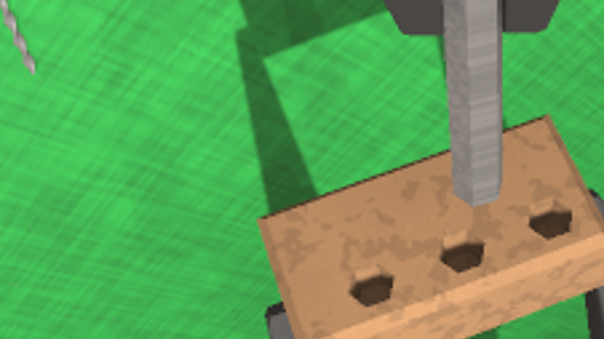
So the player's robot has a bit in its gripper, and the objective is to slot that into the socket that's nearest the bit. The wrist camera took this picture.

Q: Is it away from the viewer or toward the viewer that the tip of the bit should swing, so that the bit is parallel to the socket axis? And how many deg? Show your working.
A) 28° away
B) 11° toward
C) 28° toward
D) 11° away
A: Tip at (478, 189)
30 mm back along its center line: (473, 36)
If it were straight, that would be at (469, 70)
The difference has a component of 35.4 px away from the viewer
At about 6.3 px/mm, that's 35.4 / 6.3 = 5.6 mm
Its rear end leans asin(5.6 / 30) = 11° that way, so its tip points toward the viewer
Answer: D
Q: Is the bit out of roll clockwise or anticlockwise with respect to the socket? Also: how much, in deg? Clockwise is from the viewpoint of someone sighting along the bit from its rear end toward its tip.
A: 2° clockwise
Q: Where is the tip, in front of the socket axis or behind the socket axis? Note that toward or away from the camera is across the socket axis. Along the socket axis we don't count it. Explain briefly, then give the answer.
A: Tip at (478, 189), socket at (462, 251)
Gap along the axis ≈ 24.6 mm
Pushed straight in, it lands at (483, 258)
Its miss has a component of 9.4 px toward the viewer
Scale that way ≈ 5.19 px/mm
Offset = 9.4 / 5.19 = 1.8 mm
Answer: in front
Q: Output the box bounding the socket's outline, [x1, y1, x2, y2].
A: [439, 230, 484, 272]
